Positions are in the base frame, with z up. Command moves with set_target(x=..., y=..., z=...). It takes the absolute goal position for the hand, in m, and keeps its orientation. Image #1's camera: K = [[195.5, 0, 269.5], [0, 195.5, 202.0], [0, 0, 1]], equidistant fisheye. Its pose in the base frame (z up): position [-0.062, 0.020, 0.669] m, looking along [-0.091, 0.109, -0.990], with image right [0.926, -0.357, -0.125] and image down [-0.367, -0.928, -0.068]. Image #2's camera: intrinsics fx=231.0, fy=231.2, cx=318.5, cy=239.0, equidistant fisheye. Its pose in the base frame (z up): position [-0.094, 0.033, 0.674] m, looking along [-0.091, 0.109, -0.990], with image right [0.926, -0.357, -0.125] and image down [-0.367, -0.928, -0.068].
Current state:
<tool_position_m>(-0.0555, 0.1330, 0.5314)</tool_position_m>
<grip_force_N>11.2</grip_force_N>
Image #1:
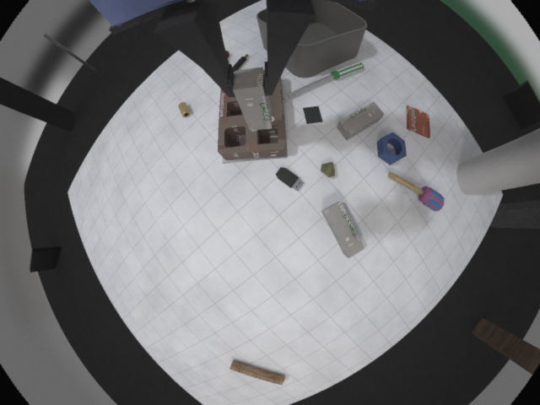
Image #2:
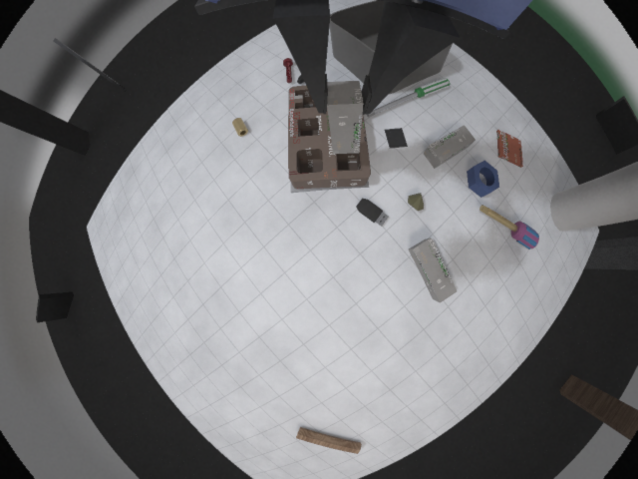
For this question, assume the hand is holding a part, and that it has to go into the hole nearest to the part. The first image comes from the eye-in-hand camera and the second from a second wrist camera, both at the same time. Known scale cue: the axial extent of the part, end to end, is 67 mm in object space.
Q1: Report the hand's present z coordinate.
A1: 0.5314 m
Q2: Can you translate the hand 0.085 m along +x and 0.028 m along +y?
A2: set_target(x=0.0295, y=0.1610, z=0.5314)
